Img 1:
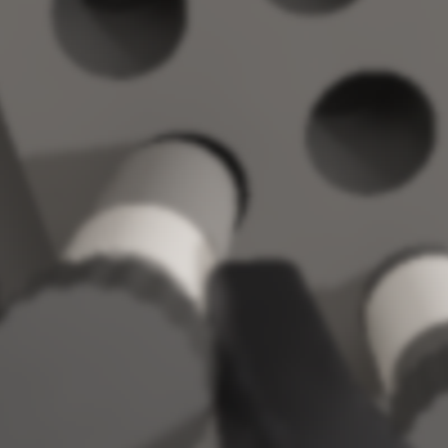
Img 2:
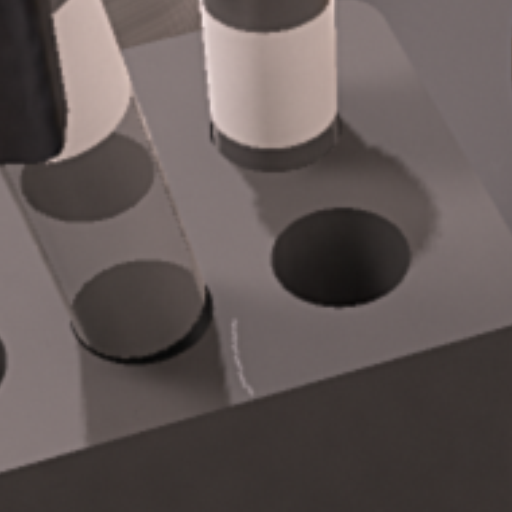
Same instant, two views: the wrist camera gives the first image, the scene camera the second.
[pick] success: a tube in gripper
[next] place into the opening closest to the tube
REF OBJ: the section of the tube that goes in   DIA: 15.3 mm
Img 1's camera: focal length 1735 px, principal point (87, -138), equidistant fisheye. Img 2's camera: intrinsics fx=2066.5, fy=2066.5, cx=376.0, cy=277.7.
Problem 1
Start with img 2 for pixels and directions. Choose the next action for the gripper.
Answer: Swing the tube's back end 9° right and 7° away from the camera, pivoting on its tip. Move the tube 1.3 mm away from the camera. Then slide it straight in.
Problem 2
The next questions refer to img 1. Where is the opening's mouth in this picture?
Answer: (182, 195)
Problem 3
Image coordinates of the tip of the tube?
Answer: (172, 203)
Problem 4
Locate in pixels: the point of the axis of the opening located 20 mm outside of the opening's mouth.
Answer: (191, 259)
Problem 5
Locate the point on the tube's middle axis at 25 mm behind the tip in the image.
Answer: (150, 255)
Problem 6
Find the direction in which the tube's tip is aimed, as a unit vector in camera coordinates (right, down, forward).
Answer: [0.14, -0.03, 0.99]
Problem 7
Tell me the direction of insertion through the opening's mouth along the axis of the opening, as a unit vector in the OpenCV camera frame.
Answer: [0.00, -0.17, 0.99]
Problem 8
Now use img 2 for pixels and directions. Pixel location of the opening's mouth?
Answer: (141, 311)
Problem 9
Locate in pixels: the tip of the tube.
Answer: (139, 305)
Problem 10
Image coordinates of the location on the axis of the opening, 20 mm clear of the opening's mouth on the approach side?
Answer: (123, 182)
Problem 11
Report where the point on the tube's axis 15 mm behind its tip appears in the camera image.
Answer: (105, 224)
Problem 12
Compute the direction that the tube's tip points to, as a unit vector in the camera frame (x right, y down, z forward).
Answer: [0.15, 0.57, 0.81]
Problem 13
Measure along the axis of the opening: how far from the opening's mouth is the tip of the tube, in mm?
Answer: 2.4 mm
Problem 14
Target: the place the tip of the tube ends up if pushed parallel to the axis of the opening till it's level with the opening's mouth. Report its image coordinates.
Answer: (142, 319)
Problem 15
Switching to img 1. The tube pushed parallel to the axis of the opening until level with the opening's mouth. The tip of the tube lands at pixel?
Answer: (171, 195)
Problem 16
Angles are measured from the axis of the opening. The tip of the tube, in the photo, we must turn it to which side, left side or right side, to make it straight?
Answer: left
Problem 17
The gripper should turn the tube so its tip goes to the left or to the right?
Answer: So the tip goes to the left.
